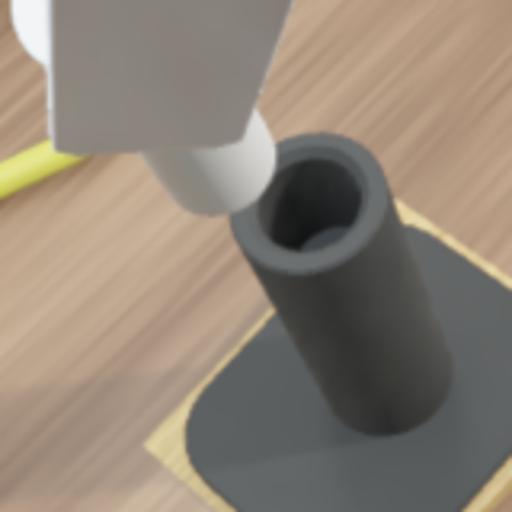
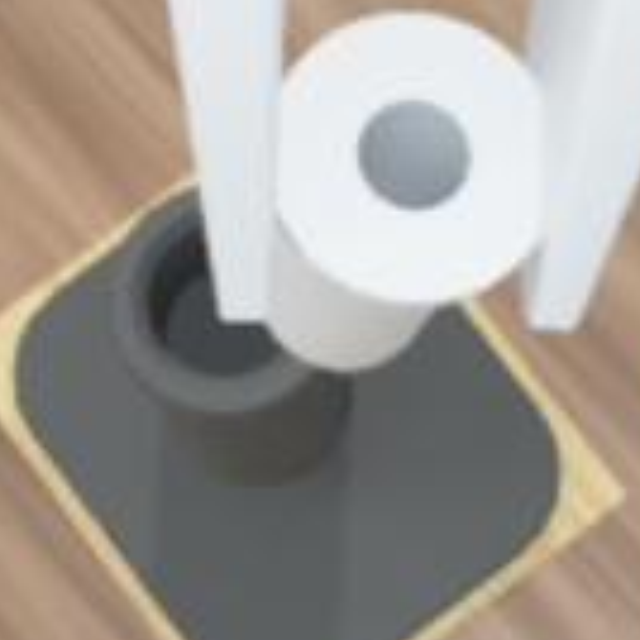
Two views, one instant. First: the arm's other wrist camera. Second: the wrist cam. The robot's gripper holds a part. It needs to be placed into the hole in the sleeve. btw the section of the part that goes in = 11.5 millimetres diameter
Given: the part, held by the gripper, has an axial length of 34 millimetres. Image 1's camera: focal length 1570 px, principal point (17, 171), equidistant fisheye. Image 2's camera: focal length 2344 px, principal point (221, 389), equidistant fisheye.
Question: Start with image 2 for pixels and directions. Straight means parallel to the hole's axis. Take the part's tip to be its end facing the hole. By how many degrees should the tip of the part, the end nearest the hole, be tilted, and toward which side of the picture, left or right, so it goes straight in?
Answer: 7° to the right
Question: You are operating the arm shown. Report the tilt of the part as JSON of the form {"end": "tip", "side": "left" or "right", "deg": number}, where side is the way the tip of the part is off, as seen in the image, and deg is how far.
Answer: {"end": "tip", "side": "left", "deg": 7}
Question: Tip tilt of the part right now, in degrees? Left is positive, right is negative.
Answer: +7°
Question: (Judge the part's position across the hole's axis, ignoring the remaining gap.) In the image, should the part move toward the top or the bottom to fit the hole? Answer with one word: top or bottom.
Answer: top
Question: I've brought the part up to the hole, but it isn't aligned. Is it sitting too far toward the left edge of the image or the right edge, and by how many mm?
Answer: The right edge, 9.8 mm
